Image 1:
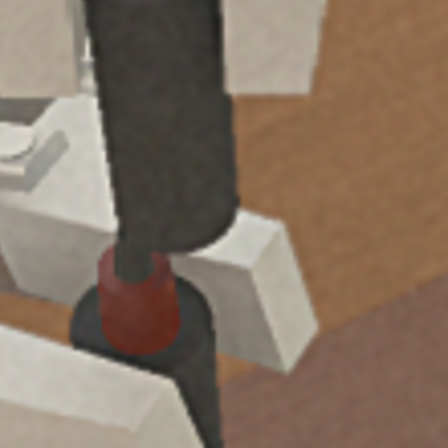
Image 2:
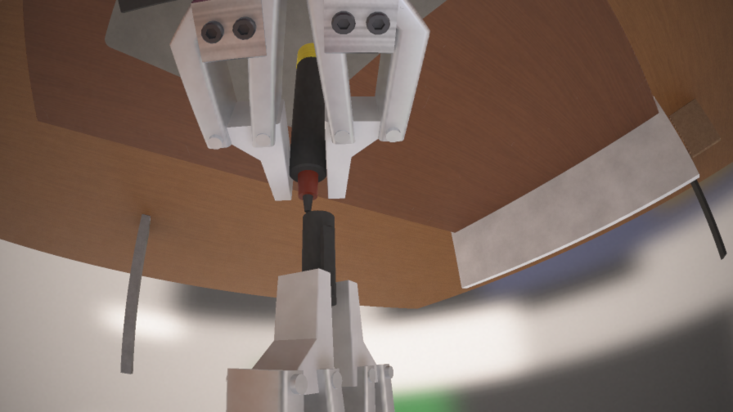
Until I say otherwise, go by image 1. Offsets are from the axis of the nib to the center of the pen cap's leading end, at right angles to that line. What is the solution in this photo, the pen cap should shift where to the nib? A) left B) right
A
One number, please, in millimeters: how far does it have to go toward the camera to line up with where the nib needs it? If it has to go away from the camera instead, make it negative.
+1.1 mm
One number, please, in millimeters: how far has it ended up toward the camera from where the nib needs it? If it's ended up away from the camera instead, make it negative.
-1.1 mm
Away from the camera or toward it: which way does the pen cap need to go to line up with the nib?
toward
